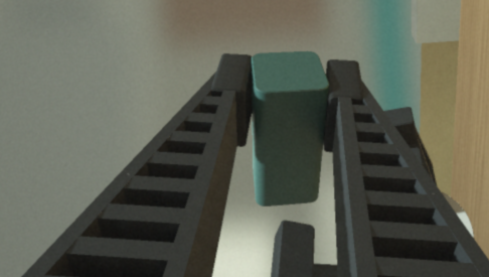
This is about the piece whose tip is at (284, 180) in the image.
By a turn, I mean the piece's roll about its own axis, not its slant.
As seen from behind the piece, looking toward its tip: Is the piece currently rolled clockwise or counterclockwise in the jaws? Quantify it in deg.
Counterclockwise, 10°
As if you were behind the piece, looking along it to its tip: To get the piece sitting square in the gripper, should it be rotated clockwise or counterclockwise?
Clockwise
